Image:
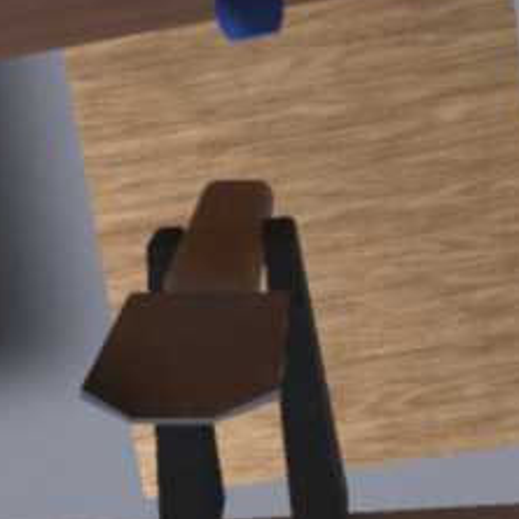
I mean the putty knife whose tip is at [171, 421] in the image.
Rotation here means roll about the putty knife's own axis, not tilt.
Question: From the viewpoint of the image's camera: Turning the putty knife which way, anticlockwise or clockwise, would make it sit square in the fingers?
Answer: anticlockwise
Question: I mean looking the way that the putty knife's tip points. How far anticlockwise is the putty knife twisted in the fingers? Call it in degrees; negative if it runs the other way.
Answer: 4.4
